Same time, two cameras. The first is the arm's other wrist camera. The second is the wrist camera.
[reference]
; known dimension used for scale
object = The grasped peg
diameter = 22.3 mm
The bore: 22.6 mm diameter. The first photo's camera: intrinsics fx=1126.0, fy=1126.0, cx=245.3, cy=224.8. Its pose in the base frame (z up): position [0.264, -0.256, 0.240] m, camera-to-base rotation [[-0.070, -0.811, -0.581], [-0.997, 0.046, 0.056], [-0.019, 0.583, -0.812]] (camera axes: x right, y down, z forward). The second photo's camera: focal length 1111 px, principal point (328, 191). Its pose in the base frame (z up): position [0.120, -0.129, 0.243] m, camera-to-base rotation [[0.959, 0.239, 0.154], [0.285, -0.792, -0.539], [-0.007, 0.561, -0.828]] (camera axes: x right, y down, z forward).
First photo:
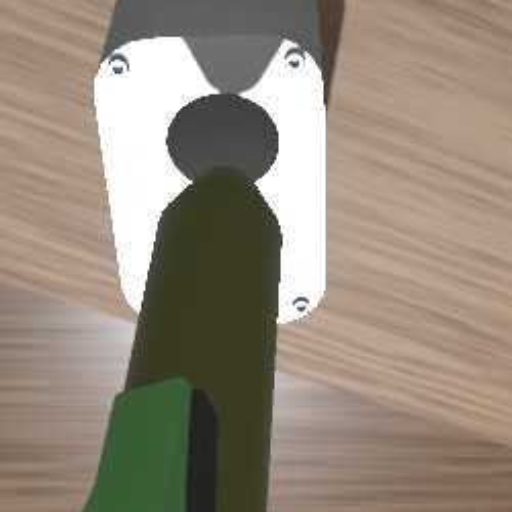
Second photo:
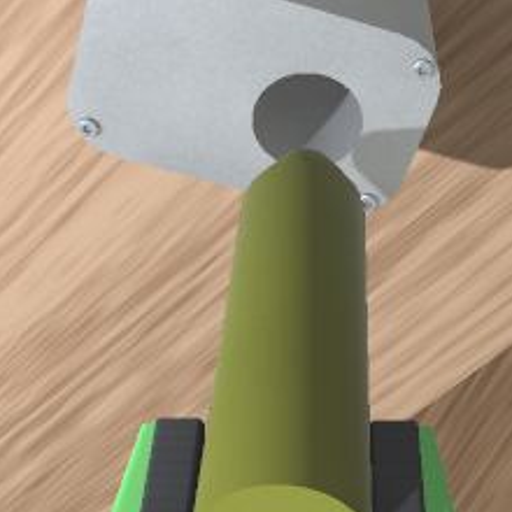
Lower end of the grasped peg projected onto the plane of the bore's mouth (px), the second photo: (307, 127)
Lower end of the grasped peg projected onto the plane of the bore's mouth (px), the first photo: (228, 141)
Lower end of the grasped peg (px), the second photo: (305, 176)
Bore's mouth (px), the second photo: (307, 122)
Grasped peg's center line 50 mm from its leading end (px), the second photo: (294, 343)
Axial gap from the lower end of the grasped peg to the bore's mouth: 18.1 mm
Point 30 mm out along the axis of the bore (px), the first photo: (217, 231)

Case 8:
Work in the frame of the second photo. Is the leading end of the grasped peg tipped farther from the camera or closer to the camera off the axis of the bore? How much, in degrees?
Farther, 3 deg

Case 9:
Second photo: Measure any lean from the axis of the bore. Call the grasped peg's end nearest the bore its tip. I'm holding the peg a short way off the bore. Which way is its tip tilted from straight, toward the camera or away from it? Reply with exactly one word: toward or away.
away

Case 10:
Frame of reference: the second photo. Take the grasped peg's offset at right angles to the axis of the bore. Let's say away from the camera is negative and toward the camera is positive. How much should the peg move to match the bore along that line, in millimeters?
+1.1 mm

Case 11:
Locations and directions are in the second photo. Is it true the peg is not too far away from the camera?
No
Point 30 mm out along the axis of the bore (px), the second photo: (303, 206)
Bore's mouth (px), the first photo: (222, 143)
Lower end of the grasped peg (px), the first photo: (225, 192)
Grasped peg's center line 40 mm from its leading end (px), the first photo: (205, 340)

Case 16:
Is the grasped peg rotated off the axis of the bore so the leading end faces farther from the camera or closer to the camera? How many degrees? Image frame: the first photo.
Closer, 2 deg

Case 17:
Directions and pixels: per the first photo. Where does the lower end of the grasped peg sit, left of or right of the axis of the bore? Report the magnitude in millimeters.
Right, 1.0 mm

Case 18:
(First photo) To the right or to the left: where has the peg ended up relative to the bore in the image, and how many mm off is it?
To the right, 1.0 mm
